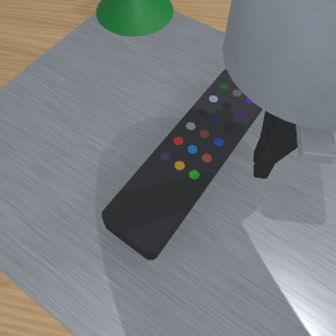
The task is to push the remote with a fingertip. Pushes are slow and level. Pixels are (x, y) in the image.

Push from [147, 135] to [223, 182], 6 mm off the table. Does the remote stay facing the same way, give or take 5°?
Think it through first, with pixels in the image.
In the image, it goes mostly right.
The center of mass is at [194, 151].
The push's line passes below the center of mass.
Pushing right, below the center of mass, turns it counterclockwise.
Answer: No.
